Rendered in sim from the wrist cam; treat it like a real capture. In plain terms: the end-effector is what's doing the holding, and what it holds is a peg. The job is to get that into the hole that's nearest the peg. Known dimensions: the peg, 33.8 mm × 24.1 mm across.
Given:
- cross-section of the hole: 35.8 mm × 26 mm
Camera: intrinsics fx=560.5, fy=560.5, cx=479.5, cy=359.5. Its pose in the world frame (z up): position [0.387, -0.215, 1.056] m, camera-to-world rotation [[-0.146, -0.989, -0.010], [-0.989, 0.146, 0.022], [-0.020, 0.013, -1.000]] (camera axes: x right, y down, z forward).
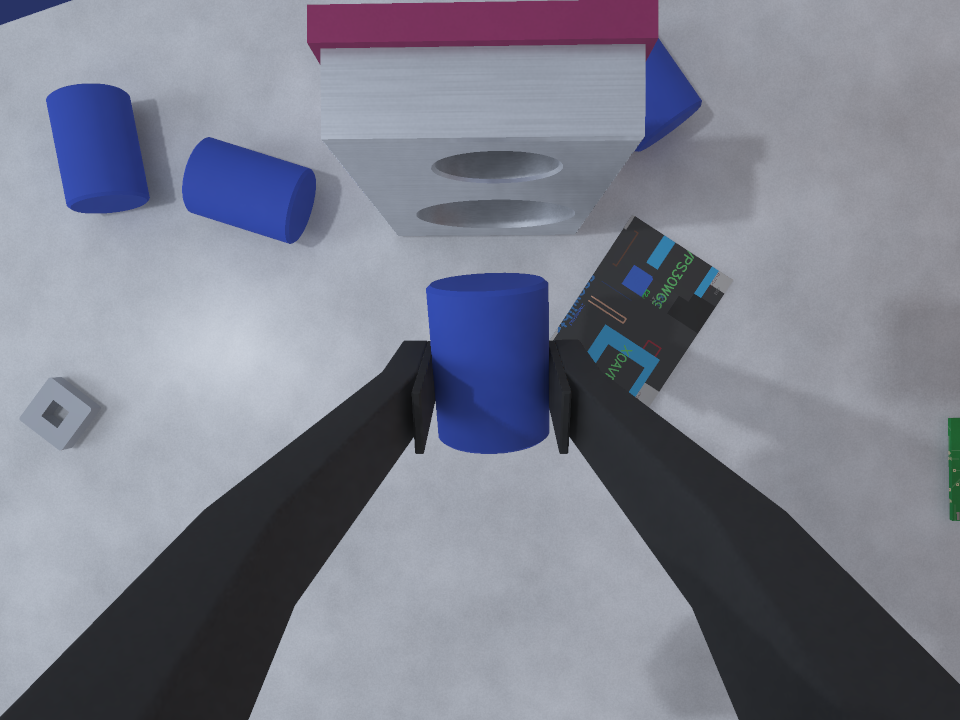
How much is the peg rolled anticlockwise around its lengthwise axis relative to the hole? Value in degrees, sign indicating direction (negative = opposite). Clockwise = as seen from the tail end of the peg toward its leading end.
0
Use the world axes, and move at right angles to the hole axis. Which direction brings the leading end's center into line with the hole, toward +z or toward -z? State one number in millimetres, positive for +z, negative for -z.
-7
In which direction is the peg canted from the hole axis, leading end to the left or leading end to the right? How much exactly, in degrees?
2° left
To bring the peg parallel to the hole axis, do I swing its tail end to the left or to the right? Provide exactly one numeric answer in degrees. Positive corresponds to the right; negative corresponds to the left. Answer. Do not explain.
-2
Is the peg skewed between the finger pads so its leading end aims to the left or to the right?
Left
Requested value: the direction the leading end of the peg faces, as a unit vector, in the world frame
[0.93, -0.09, 0.35]
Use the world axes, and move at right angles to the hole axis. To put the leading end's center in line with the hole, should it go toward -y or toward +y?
-y
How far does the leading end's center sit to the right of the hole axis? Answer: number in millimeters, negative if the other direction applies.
-3
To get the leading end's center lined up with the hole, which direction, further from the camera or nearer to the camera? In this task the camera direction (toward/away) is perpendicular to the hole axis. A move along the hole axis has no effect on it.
Further
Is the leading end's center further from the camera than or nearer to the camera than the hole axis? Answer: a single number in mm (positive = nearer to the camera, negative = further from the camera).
7
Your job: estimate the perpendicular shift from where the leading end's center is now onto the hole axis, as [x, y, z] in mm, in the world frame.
[-0.4, -2.9, -7.3]
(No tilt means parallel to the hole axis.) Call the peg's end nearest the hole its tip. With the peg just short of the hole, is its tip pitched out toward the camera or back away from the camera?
Out toward the camera
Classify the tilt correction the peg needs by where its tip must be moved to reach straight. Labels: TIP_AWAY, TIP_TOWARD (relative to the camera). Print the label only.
TIP_AWAY
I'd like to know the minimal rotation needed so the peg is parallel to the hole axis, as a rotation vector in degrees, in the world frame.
[3, 20, -2]
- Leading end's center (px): (486, 281)
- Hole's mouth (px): (496, 168)
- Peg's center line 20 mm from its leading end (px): (489, 350)
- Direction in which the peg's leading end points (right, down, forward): [-0.05, -0.93, -0.36]
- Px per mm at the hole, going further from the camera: 1.1
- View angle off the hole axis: 72°
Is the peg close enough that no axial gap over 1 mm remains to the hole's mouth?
No
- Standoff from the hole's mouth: 33 mm
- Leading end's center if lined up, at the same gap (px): (497, 284)
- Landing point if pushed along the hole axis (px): (486, 159)
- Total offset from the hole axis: 8 mm
